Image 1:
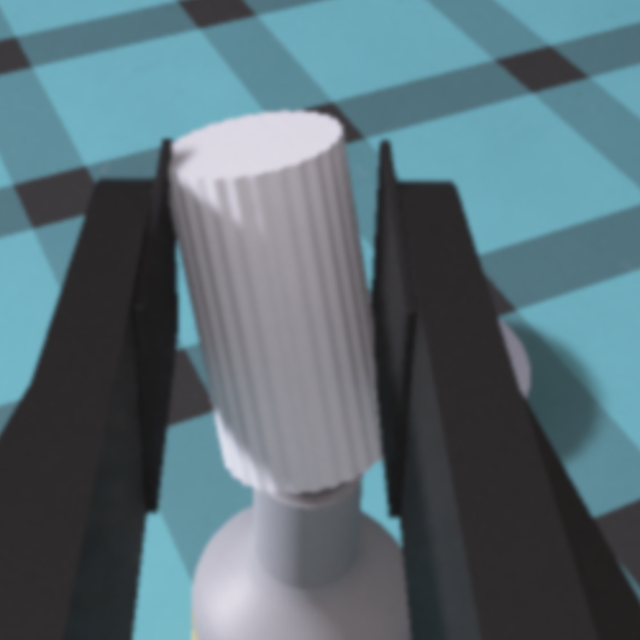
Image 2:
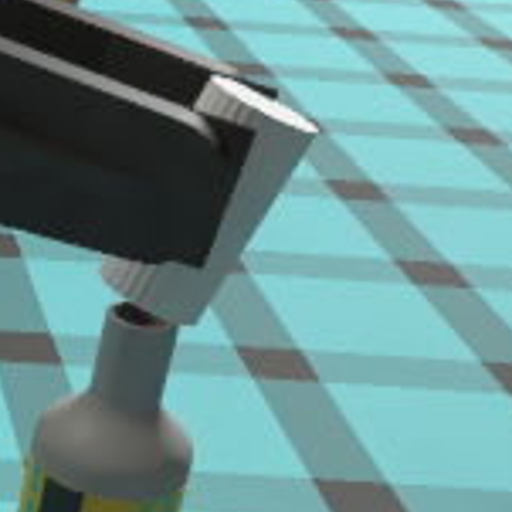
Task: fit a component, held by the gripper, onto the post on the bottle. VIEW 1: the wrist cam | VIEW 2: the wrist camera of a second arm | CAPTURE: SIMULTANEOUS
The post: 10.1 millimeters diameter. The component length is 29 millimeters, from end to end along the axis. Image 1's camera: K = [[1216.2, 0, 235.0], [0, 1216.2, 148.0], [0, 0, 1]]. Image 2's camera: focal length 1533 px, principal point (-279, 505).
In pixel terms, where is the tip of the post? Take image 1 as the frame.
(308, 460)
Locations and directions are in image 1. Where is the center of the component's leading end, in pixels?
(307, 442)
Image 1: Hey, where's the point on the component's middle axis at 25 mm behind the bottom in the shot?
(258, 185)
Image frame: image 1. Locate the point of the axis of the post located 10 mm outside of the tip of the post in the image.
(309, 384)
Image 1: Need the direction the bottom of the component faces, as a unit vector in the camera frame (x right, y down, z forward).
[0.18, 0.93, 0.32]
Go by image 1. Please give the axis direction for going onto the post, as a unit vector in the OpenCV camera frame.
[0.02, 0.81, 0.59]
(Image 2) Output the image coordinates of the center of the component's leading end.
(147, 296)
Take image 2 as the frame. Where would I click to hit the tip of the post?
(144, 314)
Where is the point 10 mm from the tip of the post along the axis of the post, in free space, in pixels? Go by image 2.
(160, 246)
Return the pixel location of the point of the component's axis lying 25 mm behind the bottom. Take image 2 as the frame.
(248, 130)
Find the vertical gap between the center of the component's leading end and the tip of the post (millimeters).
2.7 mm
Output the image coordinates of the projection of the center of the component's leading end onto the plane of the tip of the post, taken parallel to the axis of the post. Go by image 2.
(143, 313)
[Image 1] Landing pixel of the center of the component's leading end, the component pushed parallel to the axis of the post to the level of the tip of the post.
(306, 461)
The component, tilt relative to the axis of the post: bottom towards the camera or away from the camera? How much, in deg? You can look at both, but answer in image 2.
Towards, 8 deg
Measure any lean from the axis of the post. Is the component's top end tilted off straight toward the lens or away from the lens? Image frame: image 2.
Away from the lens, 8 degrees.
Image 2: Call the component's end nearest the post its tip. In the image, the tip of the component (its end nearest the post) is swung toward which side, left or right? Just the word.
left
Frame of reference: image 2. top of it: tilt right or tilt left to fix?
left
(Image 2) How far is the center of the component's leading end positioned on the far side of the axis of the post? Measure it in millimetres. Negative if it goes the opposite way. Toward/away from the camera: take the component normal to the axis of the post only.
+0.1
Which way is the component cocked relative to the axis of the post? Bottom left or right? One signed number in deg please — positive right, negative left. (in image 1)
+10
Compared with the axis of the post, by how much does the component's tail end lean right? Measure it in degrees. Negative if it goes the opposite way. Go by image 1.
-10
